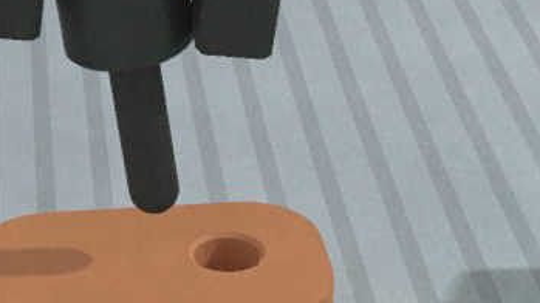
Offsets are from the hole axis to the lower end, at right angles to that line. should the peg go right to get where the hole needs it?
yes
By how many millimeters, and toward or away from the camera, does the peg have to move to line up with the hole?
1.4 mm away from the camera.
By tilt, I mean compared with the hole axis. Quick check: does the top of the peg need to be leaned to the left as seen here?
No.
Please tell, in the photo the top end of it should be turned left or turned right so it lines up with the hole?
right
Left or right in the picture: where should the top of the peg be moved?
Right
